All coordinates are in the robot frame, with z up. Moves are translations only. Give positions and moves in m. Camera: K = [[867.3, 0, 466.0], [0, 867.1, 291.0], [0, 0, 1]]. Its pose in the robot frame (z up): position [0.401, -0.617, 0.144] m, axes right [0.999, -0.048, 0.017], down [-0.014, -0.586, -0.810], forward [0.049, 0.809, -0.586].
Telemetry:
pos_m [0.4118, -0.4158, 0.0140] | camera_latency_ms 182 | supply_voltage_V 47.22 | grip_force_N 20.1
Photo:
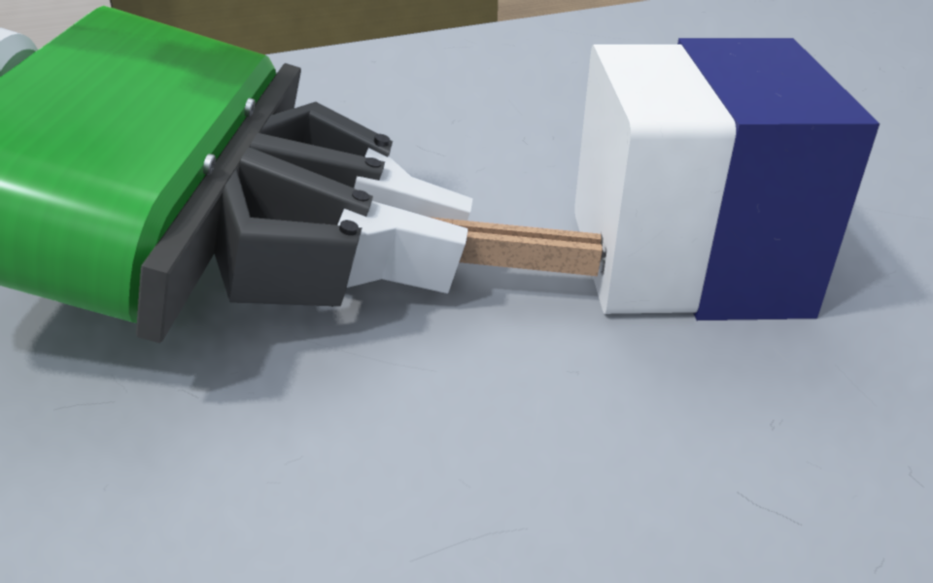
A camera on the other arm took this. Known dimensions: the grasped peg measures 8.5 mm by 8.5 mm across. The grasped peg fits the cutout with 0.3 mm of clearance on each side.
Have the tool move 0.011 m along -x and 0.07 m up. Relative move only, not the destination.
[-0.0110, 0.0000, 0.0700]
